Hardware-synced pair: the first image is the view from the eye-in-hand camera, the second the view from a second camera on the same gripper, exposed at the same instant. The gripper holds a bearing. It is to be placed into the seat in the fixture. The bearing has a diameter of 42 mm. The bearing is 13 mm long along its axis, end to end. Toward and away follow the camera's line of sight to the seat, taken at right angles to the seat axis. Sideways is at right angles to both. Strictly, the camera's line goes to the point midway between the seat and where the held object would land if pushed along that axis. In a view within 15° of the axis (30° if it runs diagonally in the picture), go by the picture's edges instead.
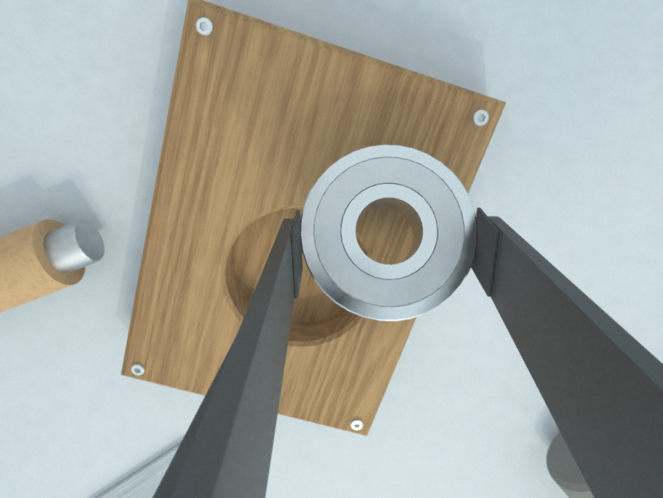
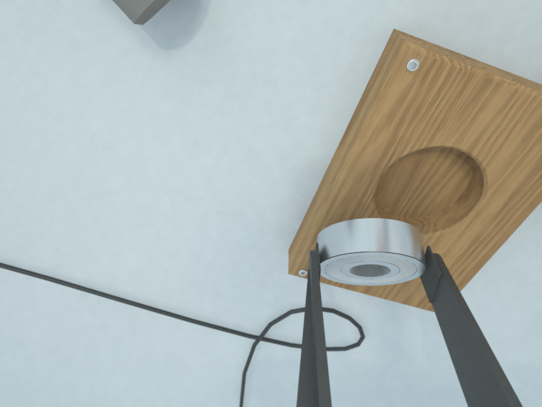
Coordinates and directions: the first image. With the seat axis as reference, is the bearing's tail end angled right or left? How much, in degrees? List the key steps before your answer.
Leading end at (382, 237)
10 mm back along its center line: (387, 232)
If it were straight, that would be at (386, 251)
The difference has a component of 1.1 px right
At about 4.14 px/mm, that's 1.1 / 4.14 = 0.3 mm
Its tail end leans asin(0.3 / 10) = 2° that way, so its leading end points left
Answer: Right, 2°

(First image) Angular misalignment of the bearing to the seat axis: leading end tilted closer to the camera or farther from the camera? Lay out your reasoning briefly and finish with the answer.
Leading end at (382, 237)
10 mm back along its center line: (387, 232)
If it were straight, that would be at (386, 251)
The difference has a component of 17.6 px closer to the camera
At about 3.89 px/mm, that's 17.6 / 3.89 = 4.5 mm
Its tail end leans asin(4.5 / 10) = 27° that way, so its leading end points farther from the camera
Answer: Farther

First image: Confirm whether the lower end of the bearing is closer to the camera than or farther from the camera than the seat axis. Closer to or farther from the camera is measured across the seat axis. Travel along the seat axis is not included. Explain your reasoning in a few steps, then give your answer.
The first image: leading end at (382, 237), seat at (298, 280)
The second image: leading end at (368, 240), seat at (428, 195)
Let g be the gap along the axis, d the offset away from the first image's camera, and s the offset to the right in the first image
s ≈ 23.5 mm
In the first image it looks -14.5 mm out along the axis: 0.42 g + 0.89 d - 0.18 s = -14.5
In the second image it looks 7.1 mm out along the axis: 0.63 g - 0.66 d - 0.41 s = 7.1
Solving: g = 9.7 mm, d = -16.1 mm
Answer: Closer

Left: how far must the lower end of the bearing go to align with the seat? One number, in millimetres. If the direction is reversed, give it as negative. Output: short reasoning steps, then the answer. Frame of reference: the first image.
Leading end at (382, 237), seat at (298, 280)
Gap along the axis ≈ 9.6 mm
Pushed straight in, it lands at (379, 226)
Its miss has a component of 82.2 px right
Scale that way ≈ 3.5 px/mm
Offset = 82.2 / 3.5 = 23.5 mm
Answer: 23.5
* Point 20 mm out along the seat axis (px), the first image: (292, 313)
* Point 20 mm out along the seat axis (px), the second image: (443, 227)
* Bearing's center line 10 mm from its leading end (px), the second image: (369, 263)
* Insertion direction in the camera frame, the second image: [0.04, -0.59, 0.81]
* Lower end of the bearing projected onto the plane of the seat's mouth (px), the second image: (364, 225)
